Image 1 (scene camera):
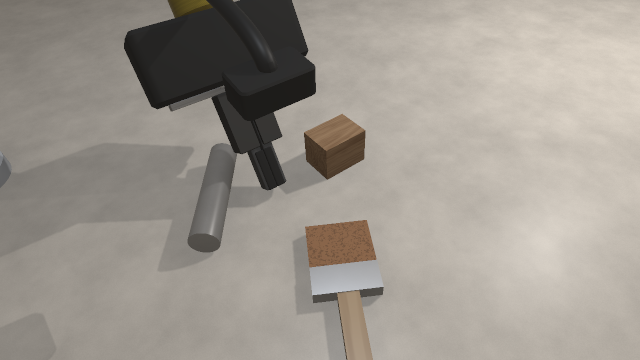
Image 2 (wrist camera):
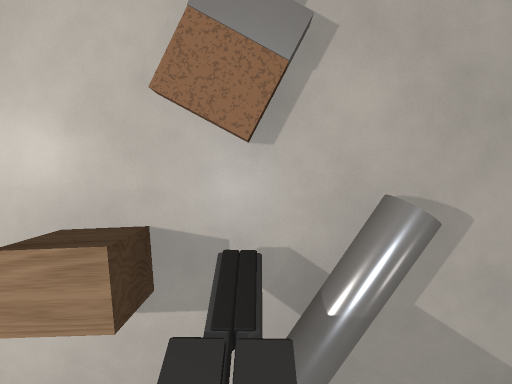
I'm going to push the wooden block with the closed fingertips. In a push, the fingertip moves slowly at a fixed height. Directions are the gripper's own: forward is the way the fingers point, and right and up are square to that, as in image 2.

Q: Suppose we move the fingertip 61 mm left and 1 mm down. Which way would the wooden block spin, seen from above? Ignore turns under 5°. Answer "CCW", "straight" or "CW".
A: straight

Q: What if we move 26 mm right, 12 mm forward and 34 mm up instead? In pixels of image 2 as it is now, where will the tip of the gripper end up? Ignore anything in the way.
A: (291, 198)
